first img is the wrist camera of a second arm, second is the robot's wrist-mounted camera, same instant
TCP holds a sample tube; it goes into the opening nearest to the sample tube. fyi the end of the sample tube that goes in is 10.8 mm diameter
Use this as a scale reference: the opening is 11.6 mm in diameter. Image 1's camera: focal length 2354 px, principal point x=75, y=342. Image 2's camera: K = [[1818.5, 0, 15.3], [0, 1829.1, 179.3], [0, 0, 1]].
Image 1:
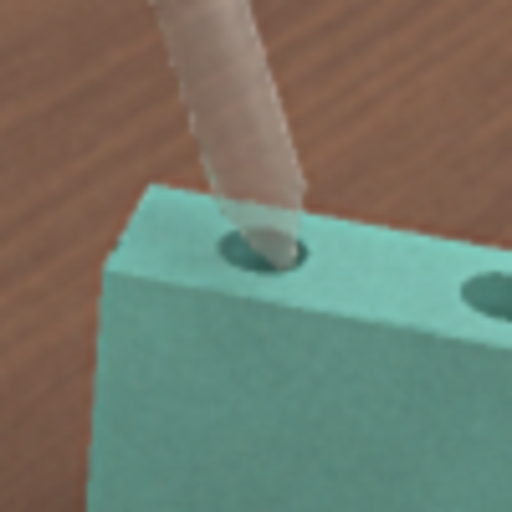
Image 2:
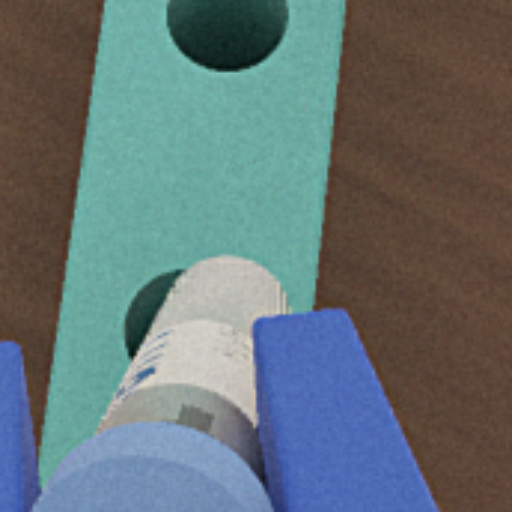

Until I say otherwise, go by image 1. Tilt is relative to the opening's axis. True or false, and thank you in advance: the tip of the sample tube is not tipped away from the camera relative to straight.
True
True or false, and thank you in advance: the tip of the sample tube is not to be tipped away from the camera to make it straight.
False
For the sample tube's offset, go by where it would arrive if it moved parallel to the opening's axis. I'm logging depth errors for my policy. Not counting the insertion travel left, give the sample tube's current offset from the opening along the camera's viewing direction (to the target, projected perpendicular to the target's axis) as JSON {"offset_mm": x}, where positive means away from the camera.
{"offset_mm": -4.3}
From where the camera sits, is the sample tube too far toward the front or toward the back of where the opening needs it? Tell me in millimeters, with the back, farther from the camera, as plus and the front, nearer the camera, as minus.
-4.3 mm
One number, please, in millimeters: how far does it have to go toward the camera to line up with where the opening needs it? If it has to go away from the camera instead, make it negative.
-4.3 mm
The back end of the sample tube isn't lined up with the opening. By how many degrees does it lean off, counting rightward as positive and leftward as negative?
-23°
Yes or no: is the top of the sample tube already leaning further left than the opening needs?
yes
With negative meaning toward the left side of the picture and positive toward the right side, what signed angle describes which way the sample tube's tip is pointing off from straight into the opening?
+23°
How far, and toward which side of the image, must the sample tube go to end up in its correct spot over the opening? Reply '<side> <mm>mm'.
left 2.8mm
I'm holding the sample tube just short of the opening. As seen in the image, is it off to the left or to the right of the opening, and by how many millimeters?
To the right, 2.8 mm
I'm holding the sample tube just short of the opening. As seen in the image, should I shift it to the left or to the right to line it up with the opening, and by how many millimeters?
To the left, 2.8 mm
